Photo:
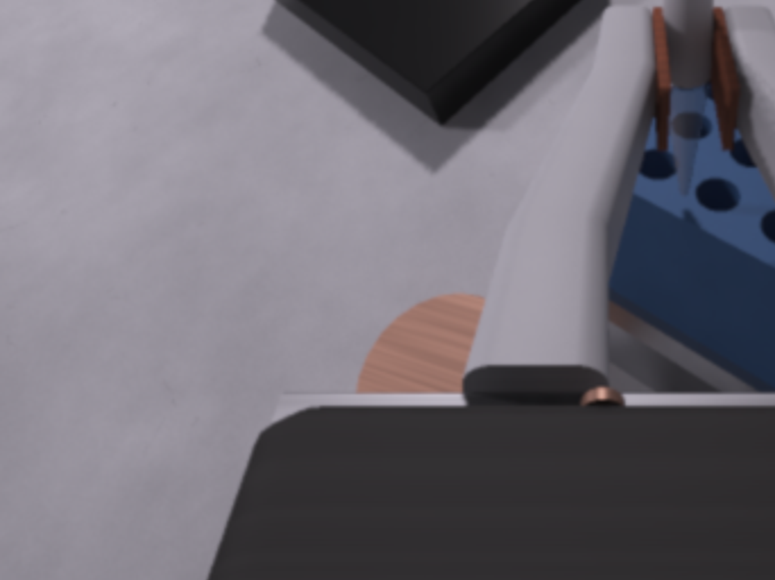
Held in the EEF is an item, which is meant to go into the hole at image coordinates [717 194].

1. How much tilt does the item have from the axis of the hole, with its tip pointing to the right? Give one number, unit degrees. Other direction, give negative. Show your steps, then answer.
Tip at [684, 192]
30 mm back along its center line: [686, 78]
If it were straight, that would be at [691, 87]
The difference has a component of 6.2 px to the left
At about 4.91 px/mm, that's 6.2 / 4.91 = 1.3 mm
Its back end leans asin(1.3 / 30) = 2° that way, so its tip points to the right
=> 2

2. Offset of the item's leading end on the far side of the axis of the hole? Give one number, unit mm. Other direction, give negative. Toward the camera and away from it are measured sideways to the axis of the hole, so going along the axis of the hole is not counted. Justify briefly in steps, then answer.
Tip at [684, 192], hole at [717, 194]
Gap along the axis ≈ 3.5 mm
Pushed straight in, it lands at [683, 203]
Its miss has a component of 13.6 px nearer to the camera
Scale that way ≈ 3.35 px/mm
Offset = 13.6 / 3.35 = 4.1 mm
=> -4.1

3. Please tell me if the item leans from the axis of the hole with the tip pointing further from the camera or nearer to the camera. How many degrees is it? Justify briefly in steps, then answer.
If it were straight, the item would be seen about 44° from end-on
It's seen about 50° from end-on
Its back end leans 50 - 44 = 6° further from the camera, so its tip points nearer to the camera
=> 6 degrees nearer

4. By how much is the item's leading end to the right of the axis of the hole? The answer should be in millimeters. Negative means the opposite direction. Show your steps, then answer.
Tip at [684, 192], hole at [717, 194]
Gap along the axis ≈ 3.5 mm
Pushed straight in, it lands at [683, 203]
Its miss has a component of 33.6 px to the left
Scale that way ≈ 4.49 px/mm
Offset = 33.6 / 4.49 = 7.5 mm
=> -7.5
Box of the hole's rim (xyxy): [695, 177, 740, 212]
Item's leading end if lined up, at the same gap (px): [718, 183]
